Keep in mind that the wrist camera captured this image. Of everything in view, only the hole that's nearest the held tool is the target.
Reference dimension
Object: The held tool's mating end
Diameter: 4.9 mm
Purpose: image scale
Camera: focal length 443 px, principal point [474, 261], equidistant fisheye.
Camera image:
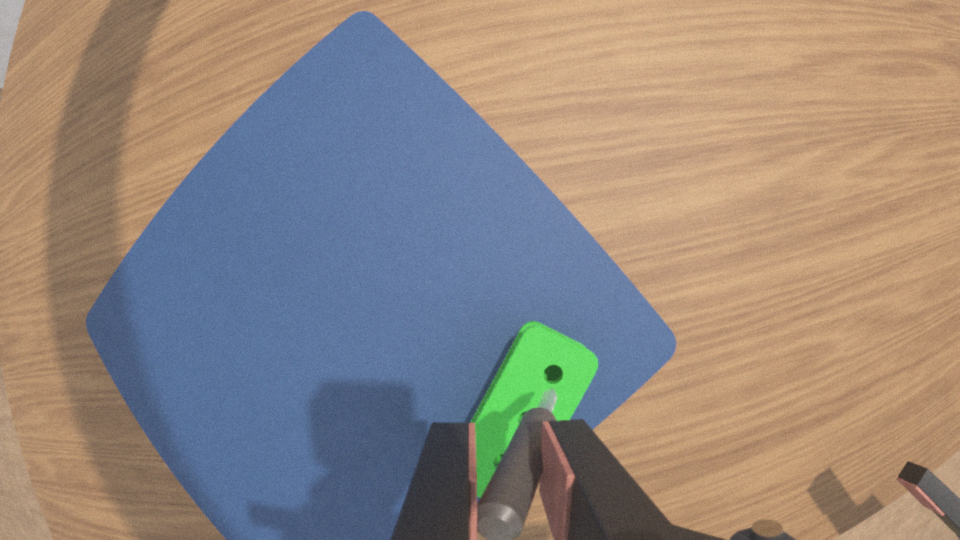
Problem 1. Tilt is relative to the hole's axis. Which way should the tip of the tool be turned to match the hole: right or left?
Left

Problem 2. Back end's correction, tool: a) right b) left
a

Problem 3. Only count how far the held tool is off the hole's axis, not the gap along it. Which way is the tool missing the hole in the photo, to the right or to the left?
It's missing it to the left.

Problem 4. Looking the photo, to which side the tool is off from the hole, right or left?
Left

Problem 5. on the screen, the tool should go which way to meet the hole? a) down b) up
b

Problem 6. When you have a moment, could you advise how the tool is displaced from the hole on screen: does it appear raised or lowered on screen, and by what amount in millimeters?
Lowered, 0.9 mm

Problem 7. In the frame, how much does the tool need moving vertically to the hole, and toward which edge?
0.9 mm, toward the top edge

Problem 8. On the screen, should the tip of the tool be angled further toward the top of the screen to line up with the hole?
No

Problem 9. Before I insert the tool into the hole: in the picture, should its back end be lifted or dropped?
Lifted
